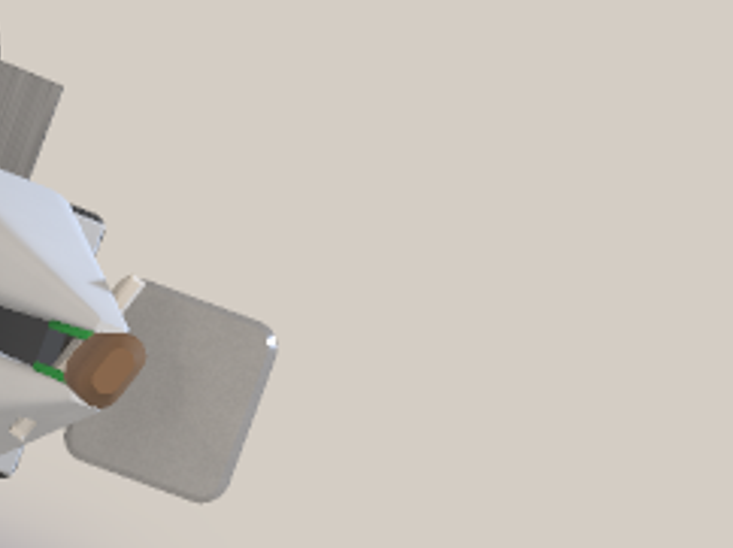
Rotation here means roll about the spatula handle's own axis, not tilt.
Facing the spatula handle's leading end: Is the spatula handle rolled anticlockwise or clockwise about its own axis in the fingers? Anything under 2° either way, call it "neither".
Clockwise
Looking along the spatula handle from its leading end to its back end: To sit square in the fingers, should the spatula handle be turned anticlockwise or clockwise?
Anticlockwise
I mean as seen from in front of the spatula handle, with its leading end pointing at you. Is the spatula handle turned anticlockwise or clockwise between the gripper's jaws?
Clockwise
